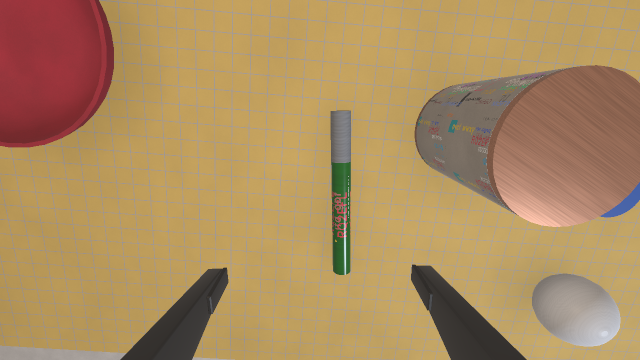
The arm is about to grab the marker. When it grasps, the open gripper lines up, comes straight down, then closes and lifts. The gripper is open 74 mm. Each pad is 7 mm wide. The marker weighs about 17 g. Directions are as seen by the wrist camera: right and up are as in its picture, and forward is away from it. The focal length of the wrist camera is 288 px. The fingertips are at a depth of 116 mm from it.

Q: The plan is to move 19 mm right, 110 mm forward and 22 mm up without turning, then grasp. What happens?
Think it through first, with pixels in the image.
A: Open fingertips: (296, 200) and (390, 199)
Their height above the table: 24 mm
Way in: clear.
Between the pads: nothing. They close 8 mm short of it.
Answer: The fingers miss it, and close on air.

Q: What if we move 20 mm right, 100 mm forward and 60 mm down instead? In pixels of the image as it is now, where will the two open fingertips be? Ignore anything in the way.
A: (297, 310) and (396, 308)

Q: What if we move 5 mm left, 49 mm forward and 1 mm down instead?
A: (245, 247) and (374, 245)
